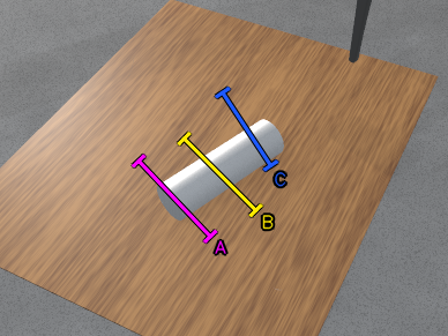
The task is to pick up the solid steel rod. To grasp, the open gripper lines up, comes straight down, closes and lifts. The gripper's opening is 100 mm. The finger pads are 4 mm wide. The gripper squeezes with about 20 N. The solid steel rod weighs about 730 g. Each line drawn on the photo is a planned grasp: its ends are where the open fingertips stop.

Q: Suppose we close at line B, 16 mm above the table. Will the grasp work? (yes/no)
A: yes
